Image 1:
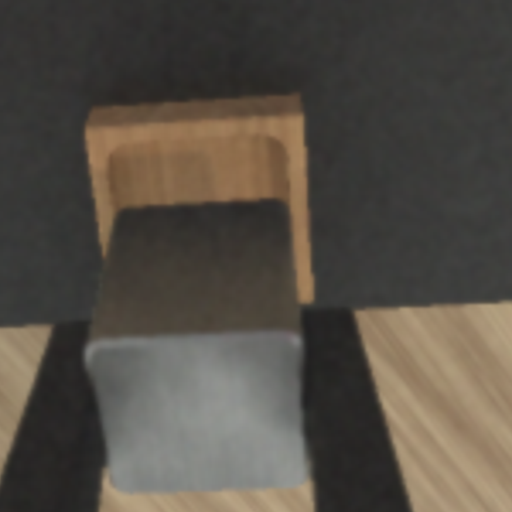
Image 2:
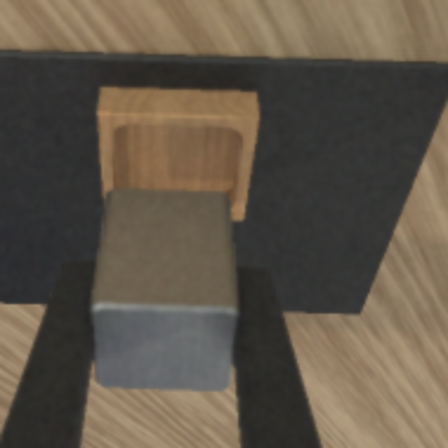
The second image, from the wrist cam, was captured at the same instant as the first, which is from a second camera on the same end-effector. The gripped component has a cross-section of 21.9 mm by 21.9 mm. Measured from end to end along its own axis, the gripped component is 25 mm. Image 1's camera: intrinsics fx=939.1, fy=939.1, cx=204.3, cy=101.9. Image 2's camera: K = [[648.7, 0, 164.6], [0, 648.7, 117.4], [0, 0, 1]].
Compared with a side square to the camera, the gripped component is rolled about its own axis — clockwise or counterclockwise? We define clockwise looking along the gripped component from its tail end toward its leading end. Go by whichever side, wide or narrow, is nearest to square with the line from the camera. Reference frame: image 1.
counterclockwise

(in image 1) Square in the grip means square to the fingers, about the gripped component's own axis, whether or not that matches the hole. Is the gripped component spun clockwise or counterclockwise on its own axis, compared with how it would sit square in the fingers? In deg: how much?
0°

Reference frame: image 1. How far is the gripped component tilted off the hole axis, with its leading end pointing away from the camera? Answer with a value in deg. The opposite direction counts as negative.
-5

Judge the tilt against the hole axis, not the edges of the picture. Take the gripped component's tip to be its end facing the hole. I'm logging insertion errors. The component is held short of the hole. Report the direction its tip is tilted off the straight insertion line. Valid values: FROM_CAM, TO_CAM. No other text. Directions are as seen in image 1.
TO_CAM

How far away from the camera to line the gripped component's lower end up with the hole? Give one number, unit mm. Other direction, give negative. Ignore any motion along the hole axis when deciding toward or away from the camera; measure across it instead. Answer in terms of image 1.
0.6

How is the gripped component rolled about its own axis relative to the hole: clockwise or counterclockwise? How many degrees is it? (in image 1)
0°
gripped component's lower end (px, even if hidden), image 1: (208, 272)
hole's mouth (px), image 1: (202, 218)
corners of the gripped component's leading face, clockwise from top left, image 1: (116, 208), (285, 198), (293, 331), (137, 339)
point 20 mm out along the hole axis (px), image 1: (195, 298)
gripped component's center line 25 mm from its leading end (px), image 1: (201, 420)
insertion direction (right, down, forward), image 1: [0.04, -0.37, 0.93]
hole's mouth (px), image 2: (175, 171)
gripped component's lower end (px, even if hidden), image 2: (167, 231)
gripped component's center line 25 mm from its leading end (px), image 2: (163, 352)
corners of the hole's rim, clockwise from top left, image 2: (110, 123), (245, 127), (233, 214), (114, 210)
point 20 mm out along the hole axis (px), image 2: (174, 254)
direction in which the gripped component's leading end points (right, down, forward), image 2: [0.02, -0.60, 0.80]
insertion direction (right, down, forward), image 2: [0.03, -0.67, 0.74]
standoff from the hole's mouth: 14.7 mm
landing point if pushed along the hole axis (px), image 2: (168, 172)
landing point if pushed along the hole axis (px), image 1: (211, 216)
